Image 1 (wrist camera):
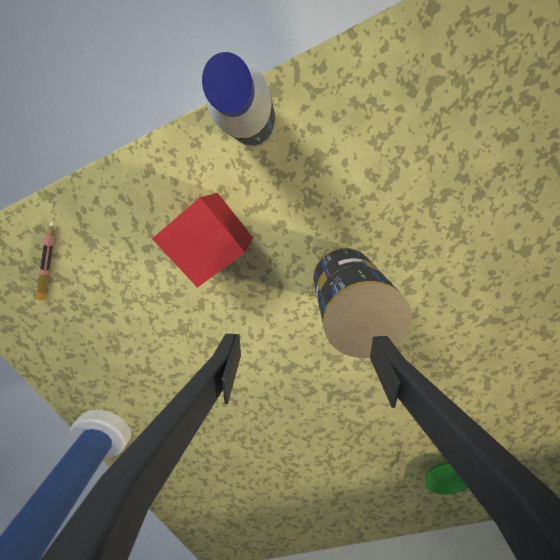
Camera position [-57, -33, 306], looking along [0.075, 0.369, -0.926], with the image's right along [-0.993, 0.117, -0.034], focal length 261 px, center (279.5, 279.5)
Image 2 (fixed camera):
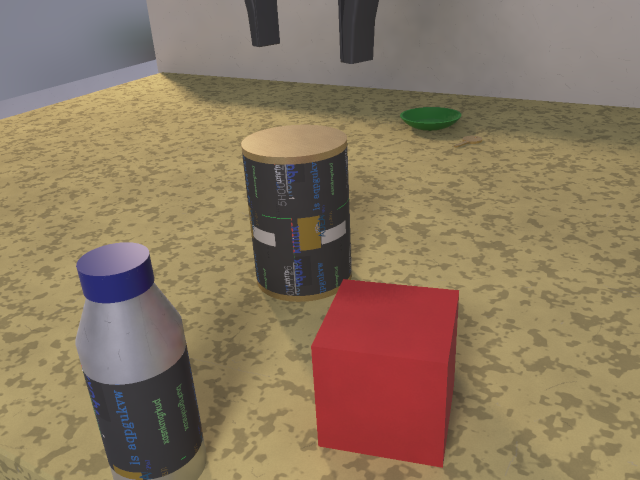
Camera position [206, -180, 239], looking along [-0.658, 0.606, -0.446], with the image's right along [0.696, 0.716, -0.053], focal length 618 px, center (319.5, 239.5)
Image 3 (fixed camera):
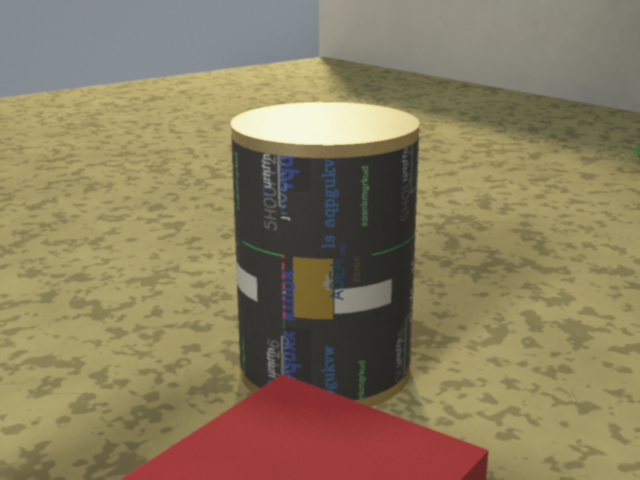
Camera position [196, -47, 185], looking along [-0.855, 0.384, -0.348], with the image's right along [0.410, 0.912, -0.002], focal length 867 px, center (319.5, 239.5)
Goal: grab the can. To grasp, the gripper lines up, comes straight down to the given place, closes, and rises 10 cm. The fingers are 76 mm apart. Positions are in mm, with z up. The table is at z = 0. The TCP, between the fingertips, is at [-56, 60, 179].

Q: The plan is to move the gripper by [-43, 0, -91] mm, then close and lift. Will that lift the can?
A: No

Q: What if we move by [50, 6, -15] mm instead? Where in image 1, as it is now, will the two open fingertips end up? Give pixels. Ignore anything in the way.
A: [171, 344] and [286, 346]

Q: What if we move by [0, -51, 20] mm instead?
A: [213, 276] and [385, 277]

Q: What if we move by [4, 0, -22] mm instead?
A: [240, 325] and [355, 326]

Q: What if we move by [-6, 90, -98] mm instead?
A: [277, 358] and [349, 360]

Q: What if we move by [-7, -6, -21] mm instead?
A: [255, 316] and [373, 318]

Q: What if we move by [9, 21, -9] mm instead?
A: [235, 363] and [352, 366]

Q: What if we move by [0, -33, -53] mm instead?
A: [245, 262] and [350, 263]

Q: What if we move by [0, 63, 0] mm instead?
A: [256, 422] and [370, 425]
